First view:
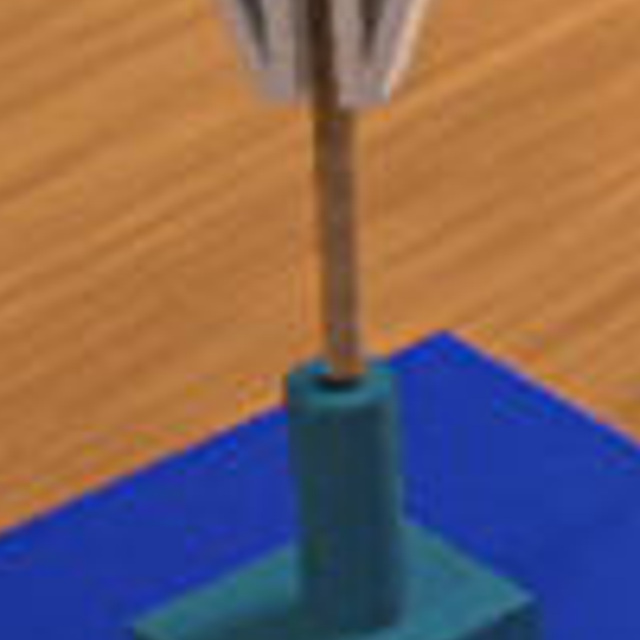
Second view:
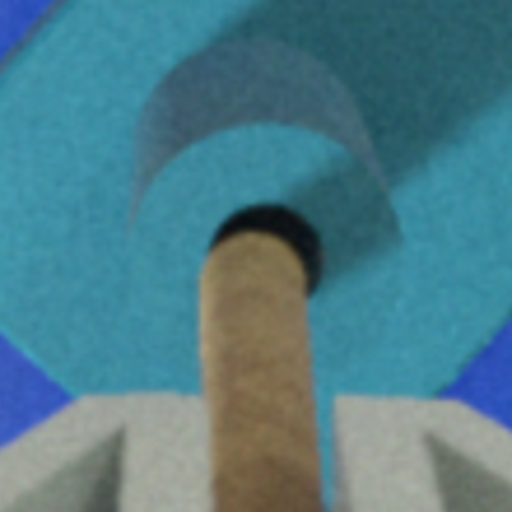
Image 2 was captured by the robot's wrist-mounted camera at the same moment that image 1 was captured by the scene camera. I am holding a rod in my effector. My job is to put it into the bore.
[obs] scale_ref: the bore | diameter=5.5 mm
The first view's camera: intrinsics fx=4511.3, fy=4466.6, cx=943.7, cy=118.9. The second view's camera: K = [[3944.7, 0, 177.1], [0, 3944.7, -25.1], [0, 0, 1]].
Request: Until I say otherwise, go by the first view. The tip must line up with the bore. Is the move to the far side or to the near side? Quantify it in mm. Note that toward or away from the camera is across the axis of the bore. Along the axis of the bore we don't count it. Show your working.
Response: Tip at [344, 374], bore at [337, 380]
Gap along the axis ≈ 0.4 mm
Pushed straight in, it lands at [344, 377]
Its miss has a component of 2.8 px to the far side
Scale that way ≈ 4.48 px/mm
Offset = 2.8 / 4.48 = 0.6 mm
Final answer: near side, 0.6 mm
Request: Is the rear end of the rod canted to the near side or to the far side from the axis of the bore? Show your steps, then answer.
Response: If it were straight, the rod would be seen about 59° from end-on
It's seen about 66° from end-on
Its rear end leans 66 - 59 = 7° to the far side, so its tip points to the near side
Final answer: far side
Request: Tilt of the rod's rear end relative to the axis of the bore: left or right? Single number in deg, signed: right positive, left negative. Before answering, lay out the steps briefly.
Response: Tip at [344, 374]
30 mm back along its center line: [334, 133]
If it were straight, that would be at [325, 148]
The difference has a component of 10.0 px right
At about 8.98 px/mm, that's 10.0 / 8.98 = 1.1 mm
Its rear end leans asin(1.1 / 30) = 2° that way, so its tip points left
Final answer: 2
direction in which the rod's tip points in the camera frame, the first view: [-0.01, 0.93, 0.36]
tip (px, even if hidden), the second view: [252, 279]
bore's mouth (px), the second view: [265, 260]
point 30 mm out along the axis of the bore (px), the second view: [287, 400]
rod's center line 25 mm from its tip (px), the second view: [262, 472]
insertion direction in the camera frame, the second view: [-0.01, -0.11, 0.99]
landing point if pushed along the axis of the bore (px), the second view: [251, 277]
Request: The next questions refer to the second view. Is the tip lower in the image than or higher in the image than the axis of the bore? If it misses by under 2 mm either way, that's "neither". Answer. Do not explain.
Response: neither
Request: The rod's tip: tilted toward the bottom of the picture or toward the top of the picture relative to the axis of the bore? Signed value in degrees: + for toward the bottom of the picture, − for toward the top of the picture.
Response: -7
